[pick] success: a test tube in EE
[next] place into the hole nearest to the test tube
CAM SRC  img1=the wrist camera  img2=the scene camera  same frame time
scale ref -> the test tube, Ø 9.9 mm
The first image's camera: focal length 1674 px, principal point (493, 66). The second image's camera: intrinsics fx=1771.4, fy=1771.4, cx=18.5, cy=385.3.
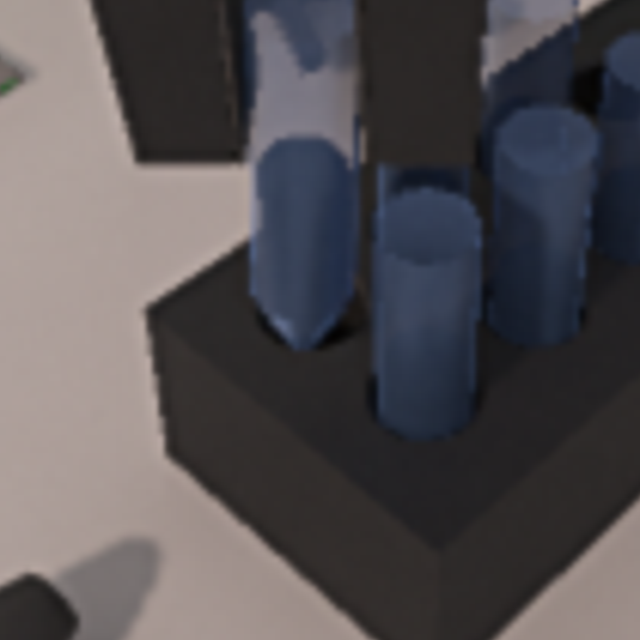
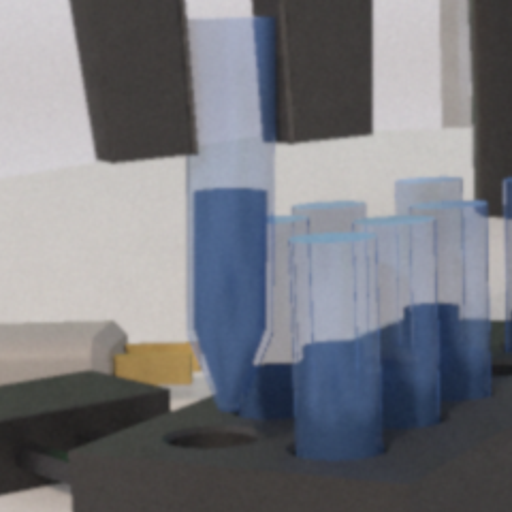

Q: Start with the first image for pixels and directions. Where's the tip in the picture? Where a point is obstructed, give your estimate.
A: (303, 341)
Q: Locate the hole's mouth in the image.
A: (312, 305)
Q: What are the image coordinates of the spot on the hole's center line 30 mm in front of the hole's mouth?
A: (301, 96)
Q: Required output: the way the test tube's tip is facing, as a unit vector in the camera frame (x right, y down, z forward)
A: [-0.07, 0.74, 0.67]
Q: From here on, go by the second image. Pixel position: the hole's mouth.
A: (212, 436)
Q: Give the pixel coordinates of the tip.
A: (229, 409)
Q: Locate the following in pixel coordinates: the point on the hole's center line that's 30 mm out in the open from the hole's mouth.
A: (200, 189)
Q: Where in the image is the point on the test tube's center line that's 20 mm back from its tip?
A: (230, 237)
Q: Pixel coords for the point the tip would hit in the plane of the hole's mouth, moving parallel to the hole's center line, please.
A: (231, 453)
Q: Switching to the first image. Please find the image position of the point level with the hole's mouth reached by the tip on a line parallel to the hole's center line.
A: (305, 375)
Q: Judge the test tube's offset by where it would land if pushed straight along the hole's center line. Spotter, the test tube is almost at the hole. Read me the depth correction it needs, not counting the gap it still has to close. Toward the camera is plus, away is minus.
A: -9.4 mm
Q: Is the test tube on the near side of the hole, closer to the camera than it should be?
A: Yes
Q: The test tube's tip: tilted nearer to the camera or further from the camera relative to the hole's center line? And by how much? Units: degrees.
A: 2° further
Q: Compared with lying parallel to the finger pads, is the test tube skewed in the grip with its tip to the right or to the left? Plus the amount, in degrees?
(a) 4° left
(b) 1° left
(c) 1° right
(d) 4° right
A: a
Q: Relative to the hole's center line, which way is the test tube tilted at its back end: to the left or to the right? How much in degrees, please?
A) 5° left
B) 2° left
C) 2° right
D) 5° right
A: C
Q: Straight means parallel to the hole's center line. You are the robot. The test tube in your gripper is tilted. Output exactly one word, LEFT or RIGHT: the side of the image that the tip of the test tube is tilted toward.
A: LEFT
